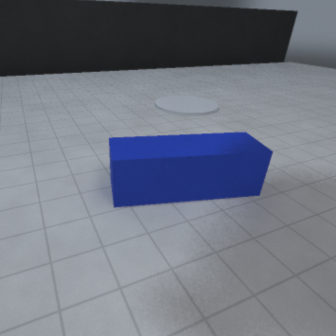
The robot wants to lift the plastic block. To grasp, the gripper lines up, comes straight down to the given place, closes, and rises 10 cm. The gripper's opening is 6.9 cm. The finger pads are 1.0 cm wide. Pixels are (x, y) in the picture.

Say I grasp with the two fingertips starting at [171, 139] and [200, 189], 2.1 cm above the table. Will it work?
Yes.
